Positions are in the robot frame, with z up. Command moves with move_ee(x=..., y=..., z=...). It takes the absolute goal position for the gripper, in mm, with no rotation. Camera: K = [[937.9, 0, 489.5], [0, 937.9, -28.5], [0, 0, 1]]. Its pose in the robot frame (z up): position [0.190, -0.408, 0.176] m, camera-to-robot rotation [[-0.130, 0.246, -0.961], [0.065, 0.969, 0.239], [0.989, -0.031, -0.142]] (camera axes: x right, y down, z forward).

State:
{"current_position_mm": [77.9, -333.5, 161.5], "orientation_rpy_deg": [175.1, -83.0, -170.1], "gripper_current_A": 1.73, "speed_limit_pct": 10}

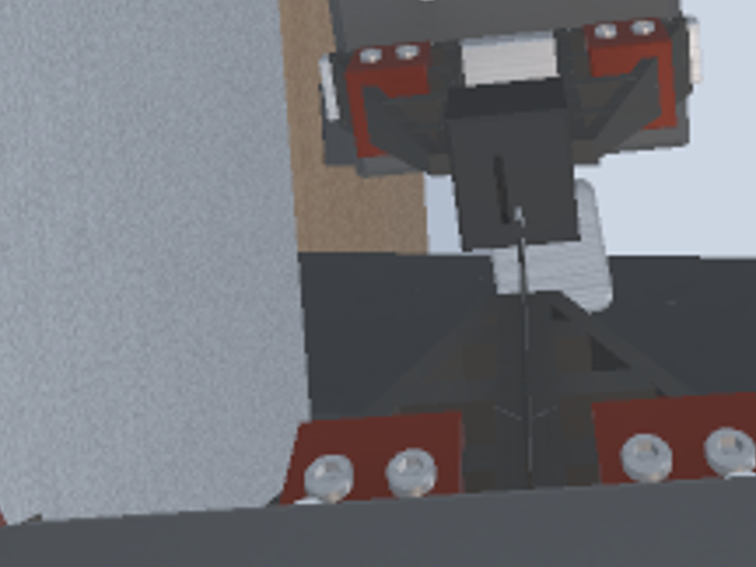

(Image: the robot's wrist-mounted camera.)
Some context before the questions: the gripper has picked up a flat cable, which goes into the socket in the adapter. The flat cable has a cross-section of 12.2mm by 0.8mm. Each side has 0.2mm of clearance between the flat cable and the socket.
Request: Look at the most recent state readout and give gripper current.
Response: 1.73 A

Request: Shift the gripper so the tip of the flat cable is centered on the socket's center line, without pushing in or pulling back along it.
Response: move_ee(x=78.3, y=-333.3, z=158.4)

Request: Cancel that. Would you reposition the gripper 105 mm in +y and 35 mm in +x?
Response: move_ee(x=112.9, y=-228.5, z=161.5)
